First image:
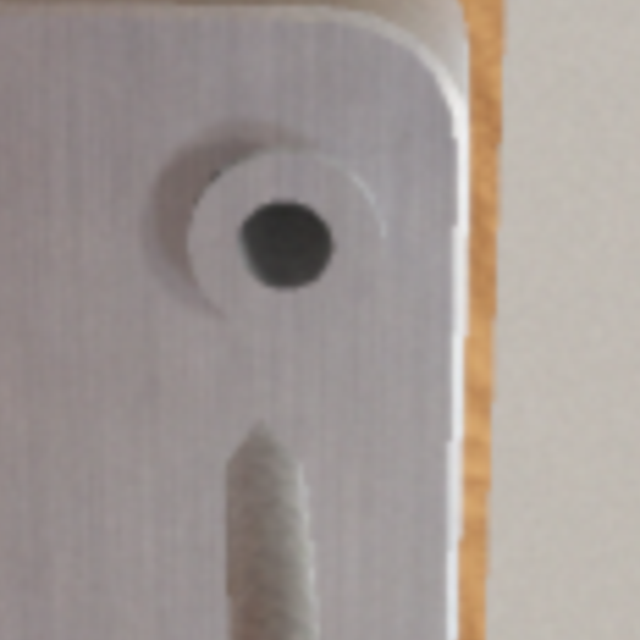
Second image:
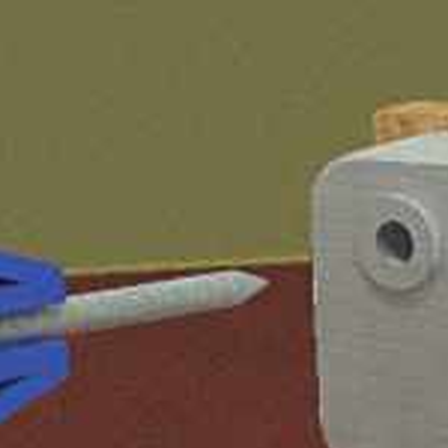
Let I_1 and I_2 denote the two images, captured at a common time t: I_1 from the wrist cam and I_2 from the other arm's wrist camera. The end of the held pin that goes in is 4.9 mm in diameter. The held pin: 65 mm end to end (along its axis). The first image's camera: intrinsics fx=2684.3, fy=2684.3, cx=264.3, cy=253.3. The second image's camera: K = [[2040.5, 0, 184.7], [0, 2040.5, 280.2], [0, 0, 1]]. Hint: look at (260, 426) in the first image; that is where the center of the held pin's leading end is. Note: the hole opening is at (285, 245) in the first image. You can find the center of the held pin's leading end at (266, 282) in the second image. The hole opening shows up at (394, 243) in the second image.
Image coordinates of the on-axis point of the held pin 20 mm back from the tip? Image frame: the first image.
(270, 578)
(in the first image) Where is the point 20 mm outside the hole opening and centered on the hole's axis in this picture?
(267, 353)
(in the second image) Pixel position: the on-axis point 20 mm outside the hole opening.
(320, 268)
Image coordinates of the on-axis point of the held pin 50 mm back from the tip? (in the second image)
(28, 323)
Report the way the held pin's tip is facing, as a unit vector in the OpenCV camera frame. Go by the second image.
[0.63, -0.10, 0.77]
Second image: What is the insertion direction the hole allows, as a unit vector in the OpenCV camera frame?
[0.63, -0.20, 0.75]
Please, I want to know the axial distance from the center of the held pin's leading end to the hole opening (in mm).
32.9 mm
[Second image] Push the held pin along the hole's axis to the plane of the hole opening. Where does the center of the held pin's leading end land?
(390, 241)
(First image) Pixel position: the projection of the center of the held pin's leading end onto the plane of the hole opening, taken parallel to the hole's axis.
(289, 237)
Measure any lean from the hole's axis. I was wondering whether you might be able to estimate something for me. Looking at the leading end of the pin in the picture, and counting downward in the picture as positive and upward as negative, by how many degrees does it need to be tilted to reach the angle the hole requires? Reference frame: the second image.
-5.3°
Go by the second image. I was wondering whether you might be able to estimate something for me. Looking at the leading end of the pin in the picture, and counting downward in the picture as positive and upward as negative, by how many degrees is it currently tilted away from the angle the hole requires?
+5.3°
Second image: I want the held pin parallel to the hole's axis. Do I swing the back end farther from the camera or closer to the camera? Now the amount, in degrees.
Farther, 1.8°
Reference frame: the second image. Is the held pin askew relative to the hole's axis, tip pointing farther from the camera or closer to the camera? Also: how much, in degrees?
Farther, 1.8°
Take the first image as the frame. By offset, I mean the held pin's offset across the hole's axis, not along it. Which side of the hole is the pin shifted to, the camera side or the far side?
The camera side, 0.7 mm.
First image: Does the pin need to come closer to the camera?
No.
